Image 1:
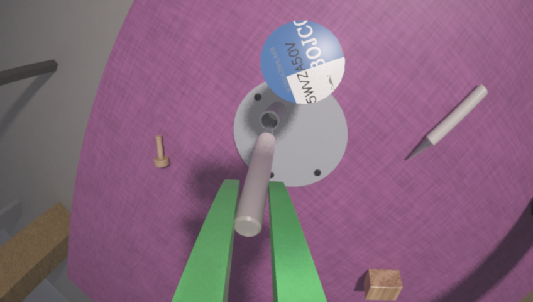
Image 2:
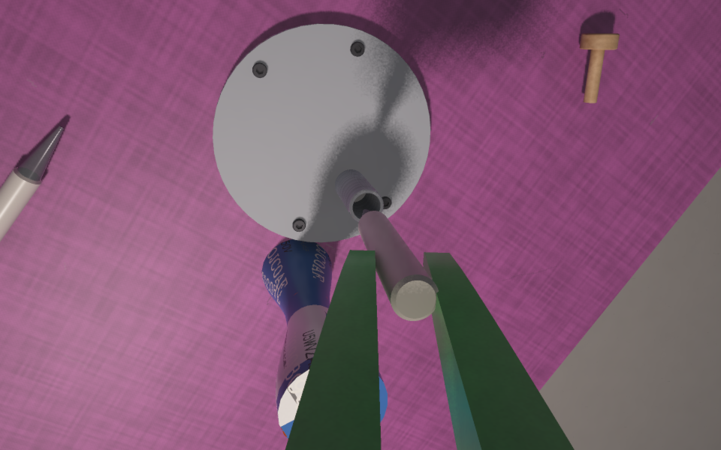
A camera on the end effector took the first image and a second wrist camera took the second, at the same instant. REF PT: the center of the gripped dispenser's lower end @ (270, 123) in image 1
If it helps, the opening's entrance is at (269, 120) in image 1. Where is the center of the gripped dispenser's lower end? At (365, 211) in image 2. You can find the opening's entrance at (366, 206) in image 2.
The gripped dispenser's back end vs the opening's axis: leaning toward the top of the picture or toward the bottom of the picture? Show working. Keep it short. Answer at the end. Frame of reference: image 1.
Tip at (270, 123)
50 mm back along its center line: (261, 164)
If it were straight, that would be at (249, 152)
The difference has a component of 11.9 px toward the bottom of the picture
At about 1.84 px/mm, that's 11.9 / 1.84 = 6.5 mm
Its back end leans asin(6.5 / 50) = 7° that way, so its tip points toward the top of the picture
Answer: Down

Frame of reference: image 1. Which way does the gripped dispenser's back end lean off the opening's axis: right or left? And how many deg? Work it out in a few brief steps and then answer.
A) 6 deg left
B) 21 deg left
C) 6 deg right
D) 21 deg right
Tip at (270, 123)
50 mm back along its center line: (261, 164)
If it were straight, that would be at (249, 152)
The difference has a component of 10.7 px right
At about 1.95 px/mm, that's 10.7 / 1.95 = 5.5 mm
Its back end leans asin(5.5 / 50) = 6° that way, so its tip points left
Answer: C

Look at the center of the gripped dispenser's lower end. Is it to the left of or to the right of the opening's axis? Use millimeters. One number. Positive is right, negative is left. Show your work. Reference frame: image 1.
Tip at (270, 123), opening at (269, 120)
Gap along the axis ≈ 5.8 mm
Pushed straight in, it lands at (272, 121)
Its miss has a component of 2.8 px right
Scale that way ≈ 1.42 px/mm
Offset = 2.8 / 1.42 = 2.0 mm
Answer: 2.0
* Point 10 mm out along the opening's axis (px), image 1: (266, 125)
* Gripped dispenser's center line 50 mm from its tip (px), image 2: (385, 245)
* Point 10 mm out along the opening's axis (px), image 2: (372, 214)
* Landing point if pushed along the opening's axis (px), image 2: (361, 206)

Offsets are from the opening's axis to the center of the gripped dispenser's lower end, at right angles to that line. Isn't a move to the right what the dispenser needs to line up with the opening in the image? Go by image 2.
Yes

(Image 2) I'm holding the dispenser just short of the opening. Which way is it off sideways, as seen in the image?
Left.
